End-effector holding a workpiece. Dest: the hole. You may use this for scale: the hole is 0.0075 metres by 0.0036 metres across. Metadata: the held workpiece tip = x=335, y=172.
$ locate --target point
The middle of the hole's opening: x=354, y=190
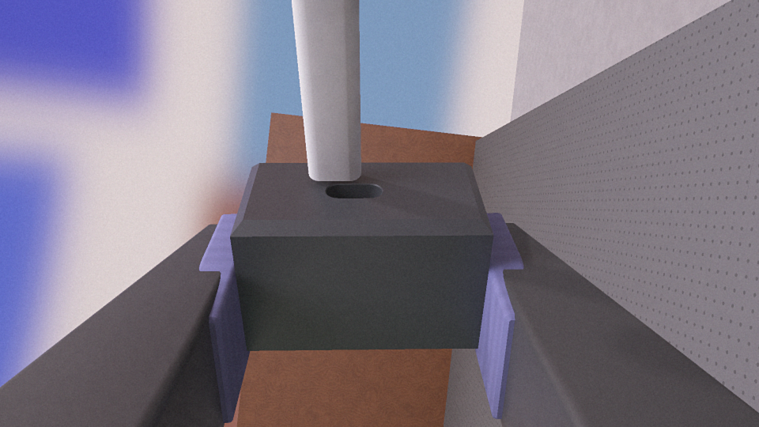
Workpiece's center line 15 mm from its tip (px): x=329, y=80
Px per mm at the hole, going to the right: 7.5
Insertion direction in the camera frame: [-0.01, 0.84, 0.54]
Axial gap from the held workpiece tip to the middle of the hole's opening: 1 mm
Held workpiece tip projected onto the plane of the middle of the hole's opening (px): x=335, y=179
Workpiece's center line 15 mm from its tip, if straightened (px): x=331, y=66

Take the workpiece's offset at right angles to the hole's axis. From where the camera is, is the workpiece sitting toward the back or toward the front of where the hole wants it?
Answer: back

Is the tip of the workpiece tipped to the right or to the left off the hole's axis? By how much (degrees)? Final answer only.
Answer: Right, 0.7°

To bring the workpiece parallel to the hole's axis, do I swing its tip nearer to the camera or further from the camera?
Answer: Nearer

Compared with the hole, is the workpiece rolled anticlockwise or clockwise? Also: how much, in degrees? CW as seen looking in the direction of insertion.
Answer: Clockwise, 0.7°
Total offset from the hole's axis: 4 mm
